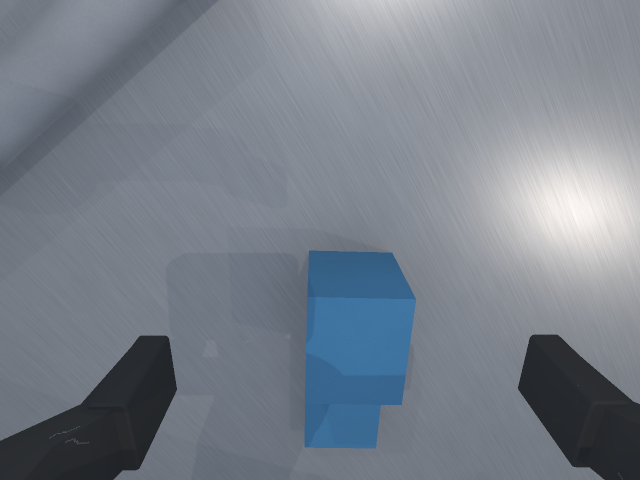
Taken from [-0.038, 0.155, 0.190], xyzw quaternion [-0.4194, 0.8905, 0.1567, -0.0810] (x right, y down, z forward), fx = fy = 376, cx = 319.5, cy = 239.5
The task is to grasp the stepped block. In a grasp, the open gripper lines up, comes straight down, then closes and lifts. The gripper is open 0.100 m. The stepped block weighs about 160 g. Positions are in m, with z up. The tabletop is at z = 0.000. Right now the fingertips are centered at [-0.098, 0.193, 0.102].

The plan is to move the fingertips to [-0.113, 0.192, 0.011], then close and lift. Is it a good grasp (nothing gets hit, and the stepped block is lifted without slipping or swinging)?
Yes.

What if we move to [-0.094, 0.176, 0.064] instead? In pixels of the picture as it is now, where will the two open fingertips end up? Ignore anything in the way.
[233, 265] and [505, 265]

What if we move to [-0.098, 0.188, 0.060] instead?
[219, 286] and [477, 286]

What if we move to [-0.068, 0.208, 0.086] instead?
[83, 297] and [406, 297]

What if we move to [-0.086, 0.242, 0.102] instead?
[30, 424] and [360, 422]

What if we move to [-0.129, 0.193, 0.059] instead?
[264, 342] and [505, 341]

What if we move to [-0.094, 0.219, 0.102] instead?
[101, 400] and [438, 399]

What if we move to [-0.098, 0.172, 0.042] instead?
[256, 246] and [492, 246]

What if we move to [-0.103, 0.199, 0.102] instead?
[169, 386] and [509, 384]
